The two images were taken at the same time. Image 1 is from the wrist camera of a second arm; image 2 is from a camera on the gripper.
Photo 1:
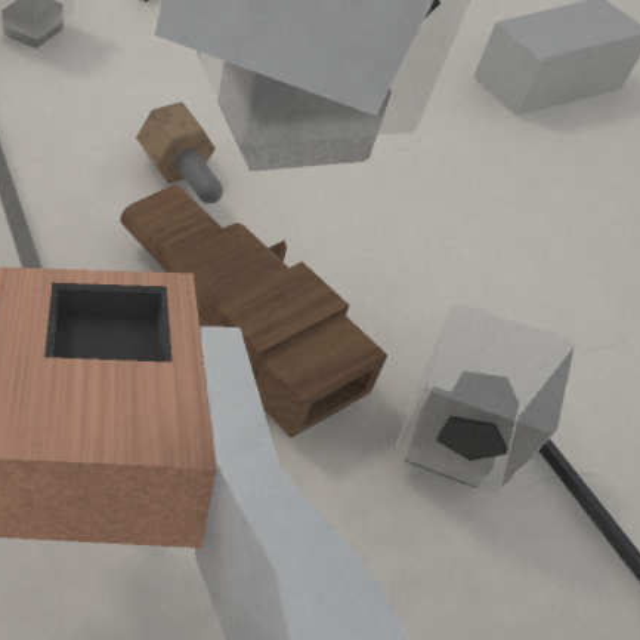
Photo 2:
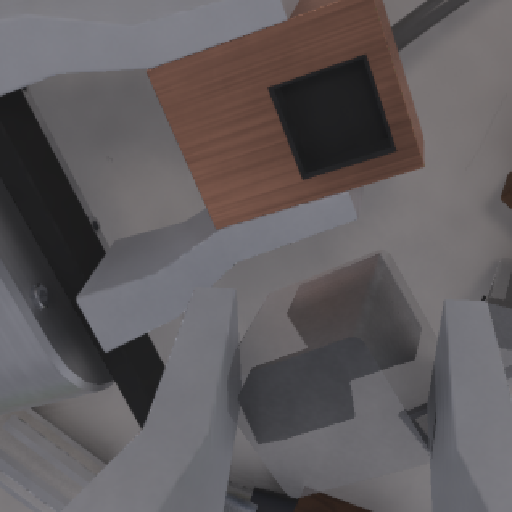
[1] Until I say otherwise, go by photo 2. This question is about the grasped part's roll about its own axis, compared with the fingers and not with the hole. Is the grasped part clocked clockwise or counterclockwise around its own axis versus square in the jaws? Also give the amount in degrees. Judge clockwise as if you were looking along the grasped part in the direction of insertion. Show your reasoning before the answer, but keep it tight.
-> Across its tip, its midline runs from (324, 317) to (400, 289)
Square in the fingers, that would run from (319, 298) to (404, 310)
So it's rolled about 32° counterclockwise
Answer: counterclockwise, 32 deg
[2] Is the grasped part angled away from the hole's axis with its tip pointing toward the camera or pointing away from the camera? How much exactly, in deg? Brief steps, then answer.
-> If it were straight, the grasped part would be seen about 30° from end-on
It's seen about 33° from end-on
Its tail end leans 33 - 30 = 3° away from the camera, so its tip points toward the camera
Answer: toward, 3 deg
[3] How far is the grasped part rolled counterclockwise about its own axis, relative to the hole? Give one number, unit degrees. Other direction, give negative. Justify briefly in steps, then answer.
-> Across its tip, its midline runs from (324, 317) to (400, 289)
Matched to the hole, that would run from (321, 311) to (402, 296)
So it's rolled about 10° counterclockwise
Answer: 10
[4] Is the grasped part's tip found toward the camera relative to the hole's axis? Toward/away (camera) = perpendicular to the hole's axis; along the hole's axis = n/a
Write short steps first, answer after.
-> Photo 2: tip at (361, 304), hole at (332, 119)
Photo 1: tip at (288, 133), hole at (108, 320)
Let g be the gap along the axis, d the offset away from photo 2's camera, and s the offset to the right in photo 2
s ≈ 9.2 mm
In photo 2 it looks 26.4 mm out along the axis: 0.32 g + 0.94 d - 0.09 s = 26.4
In photo 1 it looks 23.9 mm out along the axis: 0.78 g - 0.26 d + 0.56 s = 23.9
Solving: g = 30.3 mm, d = 18.7 mm
Answer: no
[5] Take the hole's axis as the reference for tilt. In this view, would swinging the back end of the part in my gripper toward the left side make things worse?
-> Yes
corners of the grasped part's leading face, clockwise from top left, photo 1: (220, 107), (324, 99), (363, 161), (249, 171)
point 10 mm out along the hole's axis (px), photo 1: (111, 264)
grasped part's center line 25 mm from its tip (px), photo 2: (329, 401)
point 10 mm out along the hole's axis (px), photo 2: (328, 139)
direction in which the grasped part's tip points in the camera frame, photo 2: [0.24, -0.55, 0.80]
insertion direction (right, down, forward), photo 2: [0.11, -0.53, 0.84]
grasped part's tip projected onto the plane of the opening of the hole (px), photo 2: (369, 223)
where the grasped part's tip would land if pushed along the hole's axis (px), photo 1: (249, 325)
